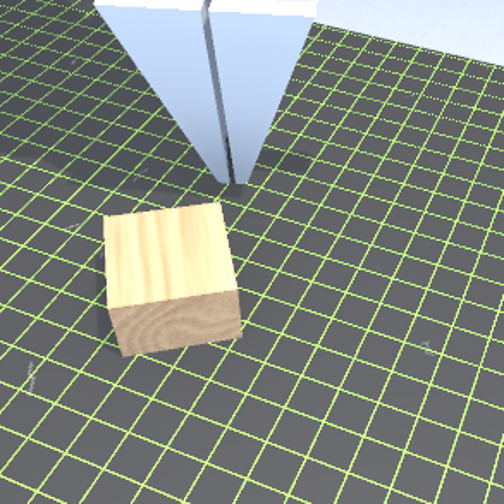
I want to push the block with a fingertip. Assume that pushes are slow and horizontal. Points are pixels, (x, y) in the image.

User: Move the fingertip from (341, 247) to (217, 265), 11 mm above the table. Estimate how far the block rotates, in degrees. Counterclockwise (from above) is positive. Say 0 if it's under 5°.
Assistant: 0
